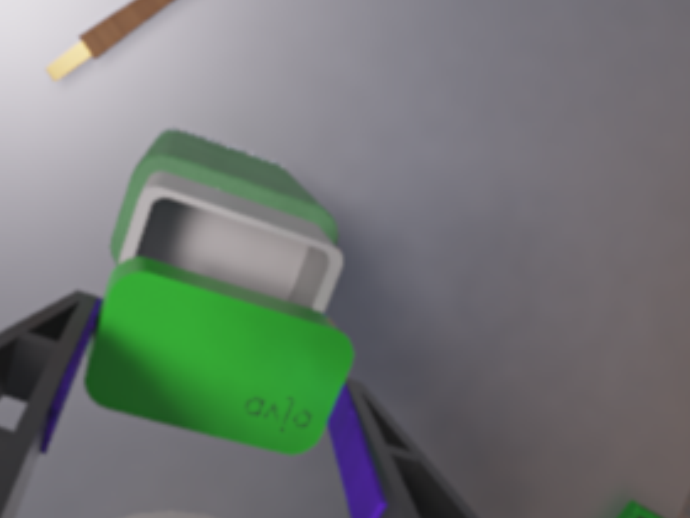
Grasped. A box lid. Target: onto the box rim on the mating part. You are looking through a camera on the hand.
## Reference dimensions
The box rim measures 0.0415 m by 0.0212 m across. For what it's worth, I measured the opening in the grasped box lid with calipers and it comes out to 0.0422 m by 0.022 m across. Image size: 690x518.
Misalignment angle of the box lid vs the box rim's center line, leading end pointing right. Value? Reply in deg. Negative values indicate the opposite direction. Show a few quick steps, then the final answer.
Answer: Leading end at [212, 346]
10 mm back along its center line: [219, 365]
If it were straight, that would be at [214, 366]
The difference has a component of 6.0 px right
At about 5.48 px/mm, that's 6.0 / 5.48 = 1.1 mm
Its back end leans asin(1.1 / 10) = 6° that way, so its leading end points left
Answer: -6
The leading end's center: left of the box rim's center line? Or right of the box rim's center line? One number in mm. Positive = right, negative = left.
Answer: -5.0
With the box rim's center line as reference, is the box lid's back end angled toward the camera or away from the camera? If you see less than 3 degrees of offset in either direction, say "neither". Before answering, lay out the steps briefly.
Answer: Leading end at [212, 346]
10 mm back along its center line: [219, 365]
If it were straight, that would be at [214, 366]
The difference has a component of 0.4 px toward the camera
At about 5.05 px/mm, that's 0.4 / 5.05 = 0.1 mm
Its back end leans asin(0.1 / 10) = 1° that way, so its leading end points away from the camera
Answer: neither
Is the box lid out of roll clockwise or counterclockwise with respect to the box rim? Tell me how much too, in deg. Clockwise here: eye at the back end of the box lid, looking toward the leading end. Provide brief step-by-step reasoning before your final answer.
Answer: Across its leading end, its midline runs from [97, 314] to [319, 377]
Matched to the box rim, that would run from [97, 314] to [319, 376]
So it's rolled about 0°
Answer: 0 degrees
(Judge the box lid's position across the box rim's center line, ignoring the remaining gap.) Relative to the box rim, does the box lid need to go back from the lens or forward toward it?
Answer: Forward toward the lens, 14.7 mm.
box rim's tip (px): [229, 268]
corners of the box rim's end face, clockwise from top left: [144, 182], [347, 252], [308, 348], [111, 285]
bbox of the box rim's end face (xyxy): [111, 182, 347, 348]
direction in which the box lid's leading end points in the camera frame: [-0.14, -0.30, 0.94]
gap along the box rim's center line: 2.9 mm
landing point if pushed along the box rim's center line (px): [212, 341]
